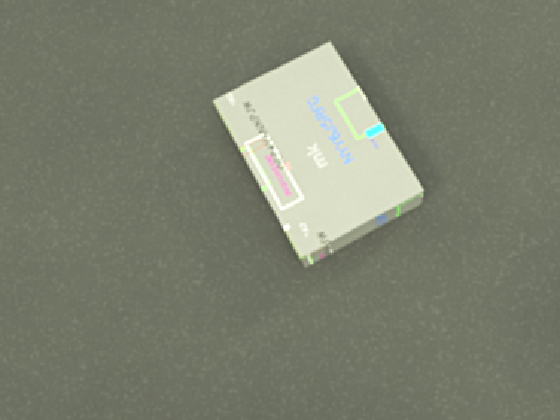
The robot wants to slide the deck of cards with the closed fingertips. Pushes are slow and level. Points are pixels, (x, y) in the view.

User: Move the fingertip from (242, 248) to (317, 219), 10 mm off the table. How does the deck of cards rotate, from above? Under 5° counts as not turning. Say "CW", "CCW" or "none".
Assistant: CCW

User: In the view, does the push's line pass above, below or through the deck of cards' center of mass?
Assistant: Below it

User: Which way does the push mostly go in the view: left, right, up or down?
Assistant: right
